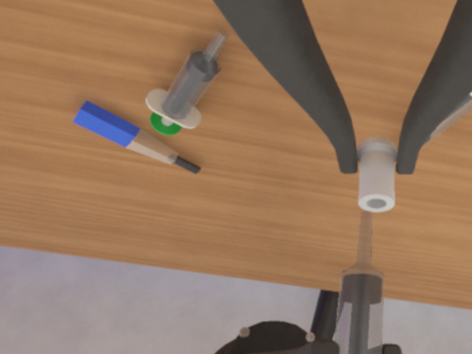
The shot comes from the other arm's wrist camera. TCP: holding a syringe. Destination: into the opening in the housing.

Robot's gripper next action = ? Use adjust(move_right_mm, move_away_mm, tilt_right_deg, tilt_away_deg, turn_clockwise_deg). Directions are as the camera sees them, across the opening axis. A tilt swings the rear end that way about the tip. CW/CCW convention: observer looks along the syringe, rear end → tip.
adjust(3.0, 3.1, 2, -1, 0)

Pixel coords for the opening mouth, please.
(376, 203)

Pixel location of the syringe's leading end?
(366, 213)

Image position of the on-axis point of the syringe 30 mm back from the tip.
(360, 313)

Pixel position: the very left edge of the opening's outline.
(366, 203)

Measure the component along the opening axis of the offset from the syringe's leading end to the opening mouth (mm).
5.2 mm

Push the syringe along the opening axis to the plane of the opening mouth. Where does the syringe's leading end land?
(367, 198)
